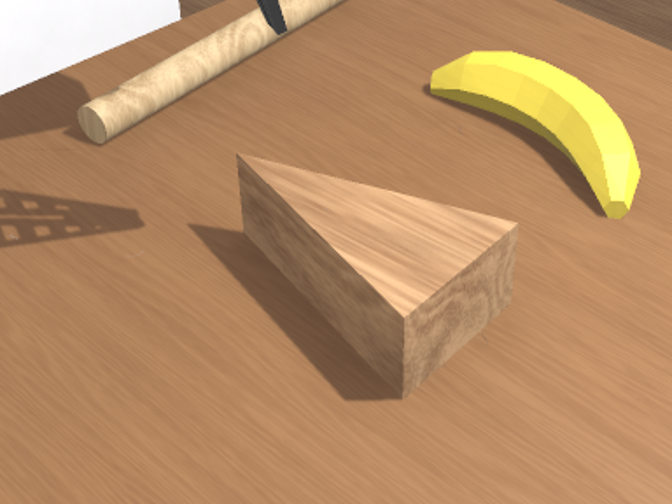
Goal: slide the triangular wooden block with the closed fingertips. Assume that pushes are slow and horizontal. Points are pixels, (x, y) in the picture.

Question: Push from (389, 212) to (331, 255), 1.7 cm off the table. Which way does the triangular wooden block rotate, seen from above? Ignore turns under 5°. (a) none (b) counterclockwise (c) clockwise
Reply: b

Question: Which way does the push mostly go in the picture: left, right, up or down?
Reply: left
